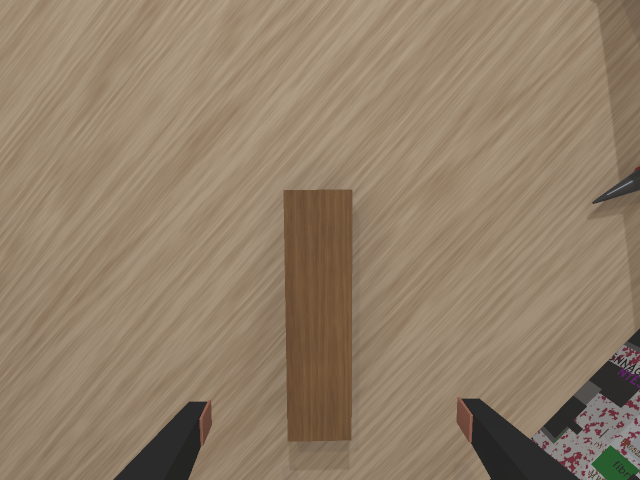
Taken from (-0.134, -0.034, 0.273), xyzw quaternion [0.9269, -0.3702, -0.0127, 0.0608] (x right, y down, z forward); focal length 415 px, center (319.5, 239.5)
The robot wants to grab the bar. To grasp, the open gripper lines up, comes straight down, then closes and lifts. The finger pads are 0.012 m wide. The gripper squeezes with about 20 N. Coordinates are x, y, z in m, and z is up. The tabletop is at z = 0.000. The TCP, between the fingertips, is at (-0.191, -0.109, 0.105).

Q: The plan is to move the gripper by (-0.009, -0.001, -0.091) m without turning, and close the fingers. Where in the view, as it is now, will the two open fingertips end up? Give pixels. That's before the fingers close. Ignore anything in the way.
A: (236, 347) and (398, 345)

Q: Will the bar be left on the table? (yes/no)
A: no

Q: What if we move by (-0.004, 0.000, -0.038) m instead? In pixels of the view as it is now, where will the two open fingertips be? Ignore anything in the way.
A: (223, 378) and (424, 376)

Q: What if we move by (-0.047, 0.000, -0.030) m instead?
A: (158, 442) and (366, 440)

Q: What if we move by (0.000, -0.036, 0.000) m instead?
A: (271, 468) and (510, 465)

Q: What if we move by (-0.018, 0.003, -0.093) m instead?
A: (223, 351) and (384, 349)
